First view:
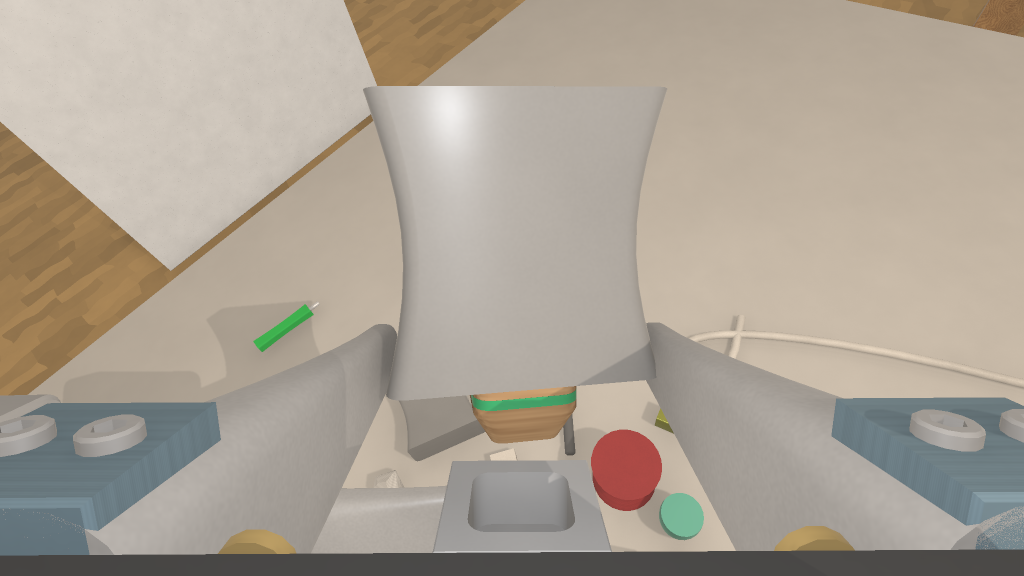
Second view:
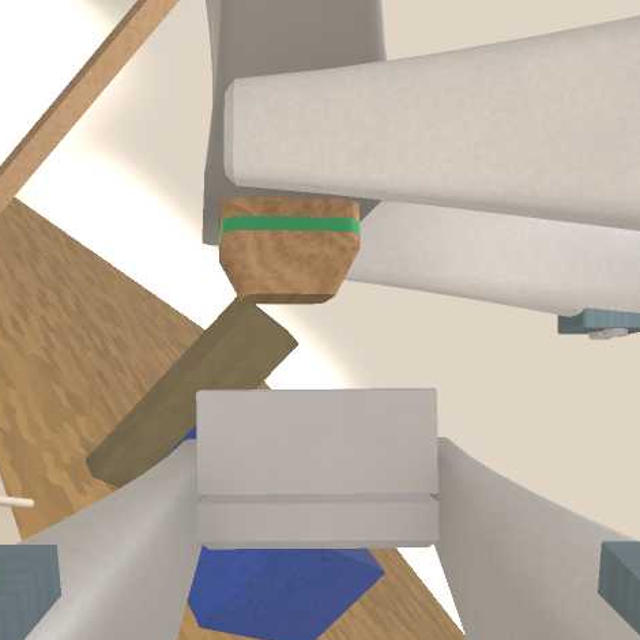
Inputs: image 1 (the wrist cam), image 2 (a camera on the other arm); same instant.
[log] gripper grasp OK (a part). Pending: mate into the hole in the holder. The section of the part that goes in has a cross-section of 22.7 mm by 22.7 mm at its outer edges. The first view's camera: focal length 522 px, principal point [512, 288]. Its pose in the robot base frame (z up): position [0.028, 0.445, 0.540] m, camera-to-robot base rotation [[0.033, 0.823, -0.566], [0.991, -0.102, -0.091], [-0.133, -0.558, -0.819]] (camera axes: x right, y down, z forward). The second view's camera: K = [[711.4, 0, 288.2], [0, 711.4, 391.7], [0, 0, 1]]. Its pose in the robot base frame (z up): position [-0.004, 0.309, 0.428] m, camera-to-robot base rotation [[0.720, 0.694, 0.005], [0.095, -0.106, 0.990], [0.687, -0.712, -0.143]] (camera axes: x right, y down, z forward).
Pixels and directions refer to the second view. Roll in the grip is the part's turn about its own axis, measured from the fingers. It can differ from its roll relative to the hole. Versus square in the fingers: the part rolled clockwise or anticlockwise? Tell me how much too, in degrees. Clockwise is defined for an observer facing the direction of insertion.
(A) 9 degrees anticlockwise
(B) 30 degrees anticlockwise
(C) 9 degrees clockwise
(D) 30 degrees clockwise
A
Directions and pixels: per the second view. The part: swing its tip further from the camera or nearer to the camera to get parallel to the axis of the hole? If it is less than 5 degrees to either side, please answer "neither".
neither
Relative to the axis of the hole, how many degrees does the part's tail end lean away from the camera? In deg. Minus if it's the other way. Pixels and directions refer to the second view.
-1
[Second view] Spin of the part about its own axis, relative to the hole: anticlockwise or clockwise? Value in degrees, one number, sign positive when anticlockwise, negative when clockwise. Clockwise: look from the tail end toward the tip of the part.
9
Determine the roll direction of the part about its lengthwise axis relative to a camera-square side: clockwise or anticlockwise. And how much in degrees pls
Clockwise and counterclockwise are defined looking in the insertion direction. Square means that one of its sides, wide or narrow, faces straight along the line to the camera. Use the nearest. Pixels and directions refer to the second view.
7 degrees anticlockwise
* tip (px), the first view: [520, 426]
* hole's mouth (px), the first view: [520, 499]
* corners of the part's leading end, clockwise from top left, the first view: [484, 415], [545, 409], [560, 438], [491, 444]
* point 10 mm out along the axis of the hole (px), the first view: [520, 459]
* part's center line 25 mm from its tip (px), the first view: [517, 322]
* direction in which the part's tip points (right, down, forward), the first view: [0.03, 0.98, 0.19]
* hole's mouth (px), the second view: [314, 390]
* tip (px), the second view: [286, 299]
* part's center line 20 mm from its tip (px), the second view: [285, 183]
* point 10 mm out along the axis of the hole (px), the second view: [314, 332]
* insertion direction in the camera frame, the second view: [0.01, 1.00, -0.01]
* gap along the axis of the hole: 15.9 mm
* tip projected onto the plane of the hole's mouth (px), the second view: [287, 390]
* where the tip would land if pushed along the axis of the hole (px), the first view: [520, 487]
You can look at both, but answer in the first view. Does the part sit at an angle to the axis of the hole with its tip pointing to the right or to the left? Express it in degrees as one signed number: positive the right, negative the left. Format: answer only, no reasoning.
1
